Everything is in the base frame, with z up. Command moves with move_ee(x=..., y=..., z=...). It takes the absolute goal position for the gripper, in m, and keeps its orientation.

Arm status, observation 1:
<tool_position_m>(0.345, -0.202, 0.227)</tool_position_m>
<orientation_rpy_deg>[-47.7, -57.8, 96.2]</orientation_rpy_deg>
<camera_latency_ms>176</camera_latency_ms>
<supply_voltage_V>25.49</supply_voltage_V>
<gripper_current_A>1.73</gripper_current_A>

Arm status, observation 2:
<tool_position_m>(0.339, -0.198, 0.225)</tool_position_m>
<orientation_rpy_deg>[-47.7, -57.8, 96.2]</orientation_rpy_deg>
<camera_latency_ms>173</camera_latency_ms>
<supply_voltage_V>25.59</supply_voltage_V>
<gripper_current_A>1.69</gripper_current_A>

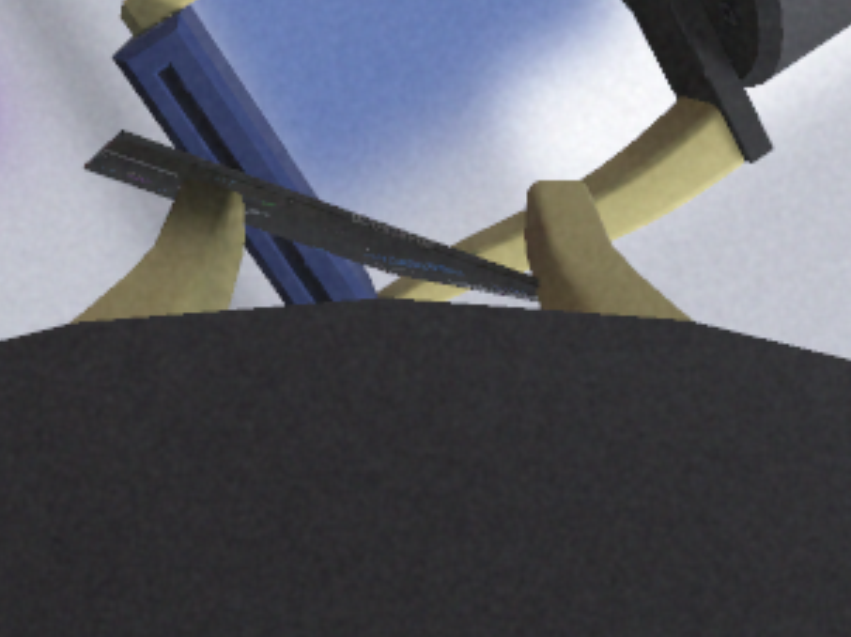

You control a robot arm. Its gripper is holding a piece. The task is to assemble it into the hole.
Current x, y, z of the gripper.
(0.339, -0.198, 0.225)
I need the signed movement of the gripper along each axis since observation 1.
(-0.006, 0.004, -0.002)
